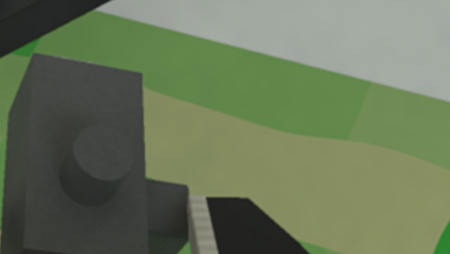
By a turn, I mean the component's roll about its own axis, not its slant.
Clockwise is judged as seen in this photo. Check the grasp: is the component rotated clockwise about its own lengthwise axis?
yes
